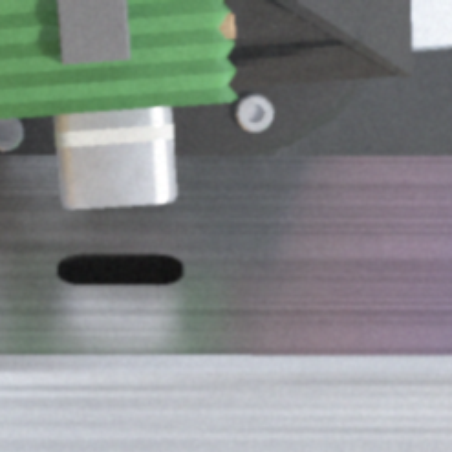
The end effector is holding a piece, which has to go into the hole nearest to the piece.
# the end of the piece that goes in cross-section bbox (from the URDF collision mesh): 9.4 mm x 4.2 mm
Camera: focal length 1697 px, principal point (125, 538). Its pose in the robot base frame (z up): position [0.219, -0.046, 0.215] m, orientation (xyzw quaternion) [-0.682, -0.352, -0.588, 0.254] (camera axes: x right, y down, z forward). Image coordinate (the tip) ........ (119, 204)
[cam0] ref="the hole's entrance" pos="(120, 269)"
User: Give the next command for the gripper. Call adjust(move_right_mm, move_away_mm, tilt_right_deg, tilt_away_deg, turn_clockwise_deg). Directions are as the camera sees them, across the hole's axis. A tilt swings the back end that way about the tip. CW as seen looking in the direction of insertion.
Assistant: adjust(0.1, -4.2, 4, -24, -5)

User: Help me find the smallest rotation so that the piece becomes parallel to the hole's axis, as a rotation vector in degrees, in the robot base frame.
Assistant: [1, 9, 22]

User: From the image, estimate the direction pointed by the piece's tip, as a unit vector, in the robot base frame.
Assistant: [0.92, -0.38, 0.09]

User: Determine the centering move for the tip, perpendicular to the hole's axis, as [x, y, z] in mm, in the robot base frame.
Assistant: [0.1, -4.1, 0.9]

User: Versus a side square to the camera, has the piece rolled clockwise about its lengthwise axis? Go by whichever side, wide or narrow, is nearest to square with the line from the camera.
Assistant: yes
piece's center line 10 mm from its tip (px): (109, 77)
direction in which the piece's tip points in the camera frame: [0.07, 0.96, 0.27]
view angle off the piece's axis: 86°
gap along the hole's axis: 3.6 mm
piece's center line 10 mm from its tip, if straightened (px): (119, 88)
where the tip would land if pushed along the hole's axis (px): (119, 243)
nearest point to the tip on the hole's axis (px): (120, 229)
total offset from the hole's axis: 4.2 mm
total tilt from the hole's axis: 24°
